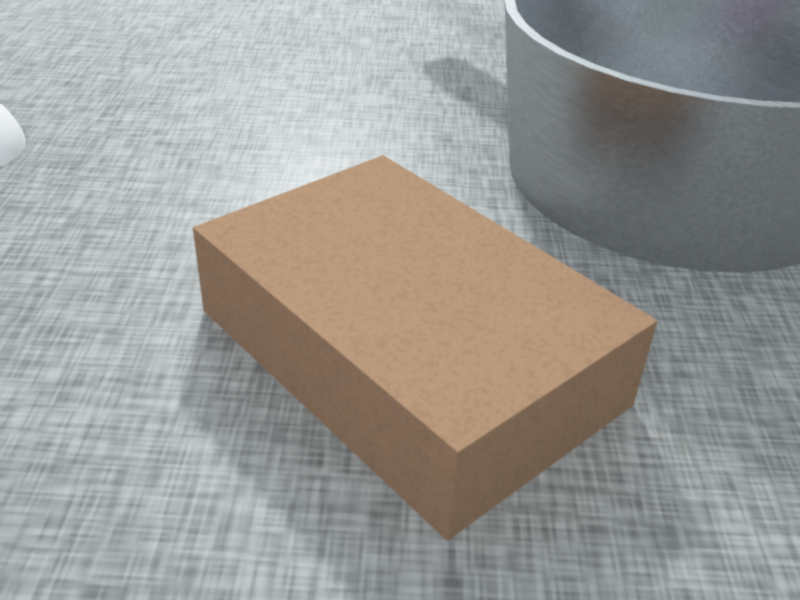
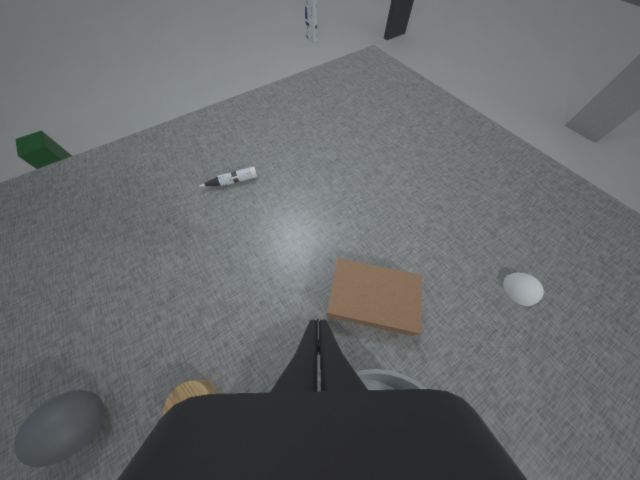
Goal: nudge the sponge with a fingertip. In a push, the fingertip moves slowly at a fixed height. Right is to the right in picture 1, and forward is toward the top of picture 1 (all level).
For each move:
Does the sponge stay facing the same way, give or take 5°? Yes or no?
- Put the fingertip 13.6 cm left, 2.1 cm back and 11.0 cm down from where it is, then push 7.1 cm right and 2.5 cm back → No
